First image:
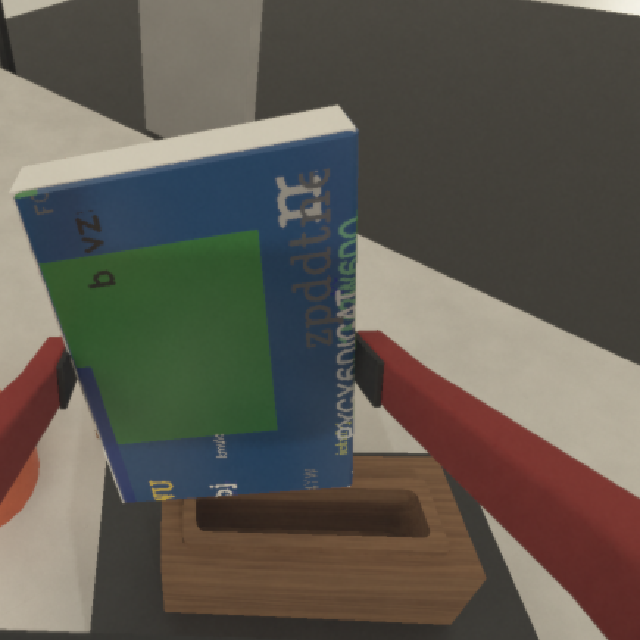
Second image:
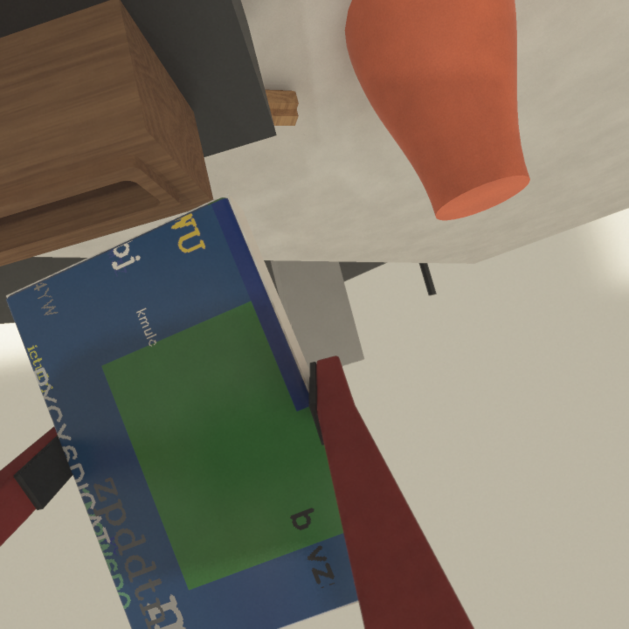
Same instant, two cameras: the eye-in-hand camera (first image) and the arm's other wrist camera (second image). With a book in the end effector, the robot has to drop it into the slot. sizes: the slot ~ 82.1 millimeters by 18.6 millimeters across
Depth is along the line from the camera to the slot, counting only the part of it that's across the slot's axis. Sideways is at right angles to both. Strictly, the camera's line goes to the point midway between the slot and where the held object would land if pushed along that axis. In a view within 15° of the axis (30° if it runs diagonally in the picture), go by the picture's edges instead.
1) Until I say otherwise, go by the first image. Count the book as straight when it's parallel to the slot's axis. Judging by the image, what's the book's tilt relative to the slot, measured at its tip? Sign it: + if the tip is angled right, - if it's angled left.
9°
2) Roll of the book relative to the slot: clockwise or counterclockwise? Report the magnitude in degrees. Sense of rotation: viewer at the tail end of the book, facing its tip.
1° counterclockwise
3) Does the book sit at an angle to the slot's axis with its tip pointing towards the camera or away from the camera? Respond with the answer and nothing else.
towards
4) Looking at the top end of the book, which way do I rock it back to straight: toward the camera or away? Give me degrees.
Toward the camera, 2°
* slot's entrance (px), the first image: (307, 510)
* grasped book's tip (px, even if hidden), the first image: (231, 476)
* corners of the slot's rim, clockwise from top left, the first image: (194, 485), (415, 489), (432, 538), (196, 531)
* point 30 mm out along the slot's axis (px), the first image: (318, 464)
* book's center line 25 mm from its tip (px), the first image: (223, 431)
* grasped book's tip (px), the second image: (127, 251)
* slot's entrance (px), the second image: (35, 226)
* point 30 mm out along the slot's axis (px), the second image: (49, 311)
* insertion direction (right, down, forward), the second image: [-0.24, -0.96, 0.11]
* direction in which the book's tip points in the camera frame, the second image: [-0.39, -0.92, 0.04]
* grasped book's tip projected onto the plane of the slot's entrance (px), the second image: (119, 207)
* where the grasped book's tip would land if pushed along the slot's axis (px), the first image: (229, 499)
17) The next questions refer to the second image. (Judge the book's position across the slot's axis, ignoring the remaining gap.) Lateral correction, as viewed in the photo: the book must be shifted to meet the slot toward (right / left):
Left
